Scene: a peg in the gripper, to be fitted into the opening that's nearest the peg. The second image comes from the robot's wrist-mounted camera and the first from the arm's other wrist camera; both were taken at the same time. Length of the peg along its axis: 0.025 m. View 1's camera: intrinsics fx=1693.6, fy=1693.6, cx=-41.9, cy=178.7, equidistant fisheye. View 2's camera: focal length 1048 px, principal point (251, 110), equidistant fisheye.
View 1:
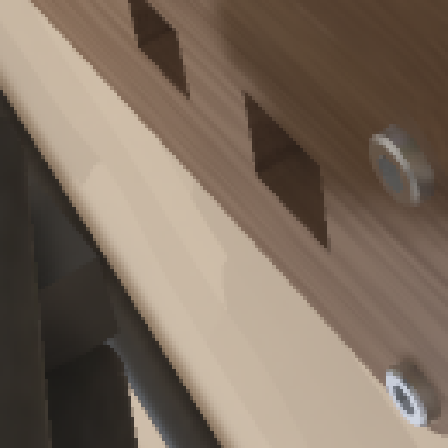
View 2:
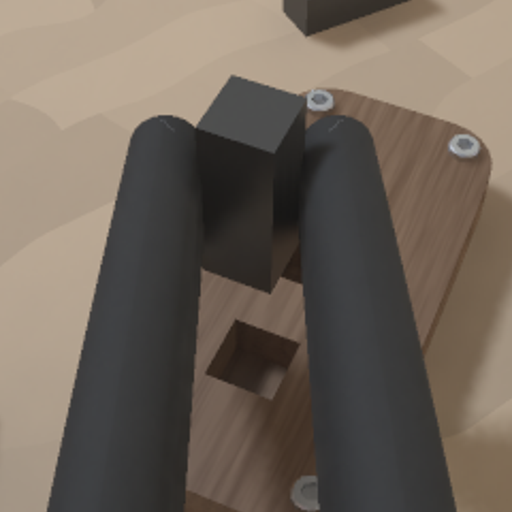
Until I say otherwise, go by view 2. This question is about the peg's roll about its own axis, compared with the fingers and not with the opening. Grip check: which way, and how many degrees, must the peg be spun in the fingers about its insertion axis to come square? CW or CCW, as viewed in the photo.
CCW 24°
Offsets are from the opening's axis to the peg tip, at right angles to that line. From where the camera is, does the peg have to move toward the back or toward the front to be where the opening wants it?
front
